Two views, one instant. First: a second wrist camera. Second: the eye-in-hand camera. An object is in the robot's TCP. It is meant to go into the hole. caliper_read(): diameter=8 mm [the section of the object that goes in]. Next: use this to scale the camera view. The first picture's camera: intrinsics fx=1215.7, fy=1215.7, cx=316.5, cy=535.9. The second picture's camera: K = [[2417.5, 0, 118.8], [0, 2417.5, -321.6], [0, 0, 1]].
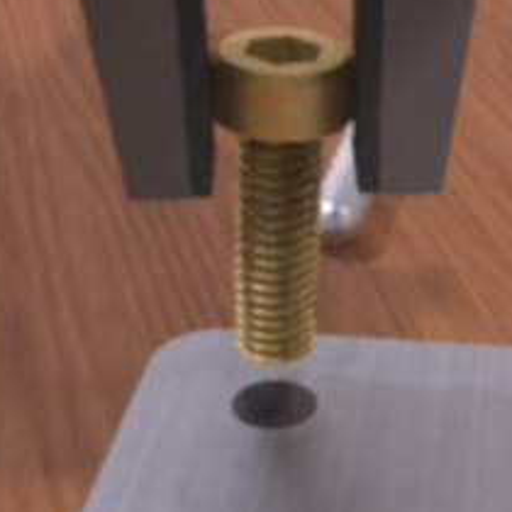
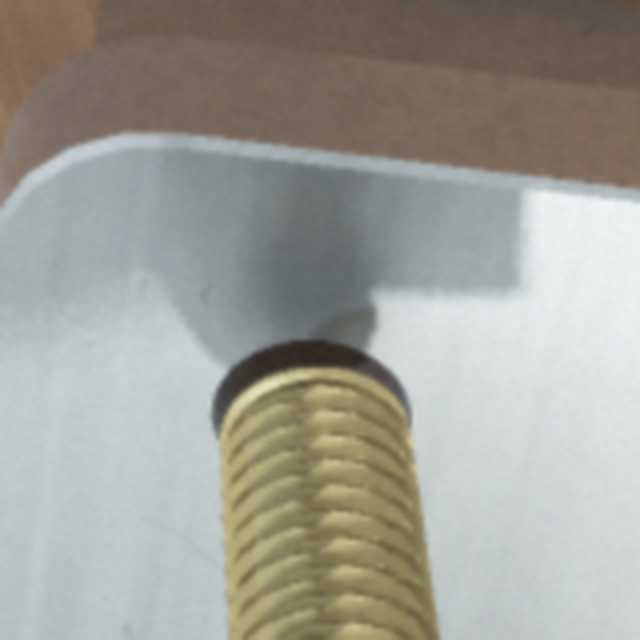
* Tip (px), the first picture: [274, 346]
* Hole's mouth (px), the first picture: [274, 403]
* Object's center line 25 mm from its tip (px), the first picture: [281, 98]
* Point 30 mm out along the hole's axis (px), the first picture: [262, 106]
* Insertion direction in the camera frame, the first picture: [0.01, 0.76, 0.65]
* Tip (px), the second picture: [314, 433]
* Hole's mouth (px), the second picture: [311, 416]
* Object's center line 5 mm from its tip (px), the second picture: [323, 529]
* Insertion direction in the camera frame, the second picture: [0.06, -0.45, 0.89]
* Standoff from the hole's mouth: 4.6 mm
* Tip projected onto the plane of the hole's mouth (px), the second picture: [313, 355]
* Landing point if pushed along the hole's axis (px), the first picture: [276, 384]
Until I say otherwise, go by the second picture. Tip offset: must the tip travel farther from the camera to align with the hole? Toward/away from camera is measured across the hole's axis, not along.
Yes
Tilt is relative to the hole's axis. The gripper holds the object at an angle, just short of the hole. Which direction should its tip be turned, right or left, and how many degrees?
Right, 3.3 degrees
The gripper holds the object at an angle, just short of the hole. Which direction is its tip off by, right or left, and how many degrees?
Left, 3.3 degrees
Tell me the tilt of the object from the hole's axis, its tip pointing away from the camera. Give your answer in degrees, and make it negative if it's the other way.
-1.0
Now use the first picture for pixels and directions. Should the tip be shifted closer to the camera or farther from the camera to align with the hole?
Closer
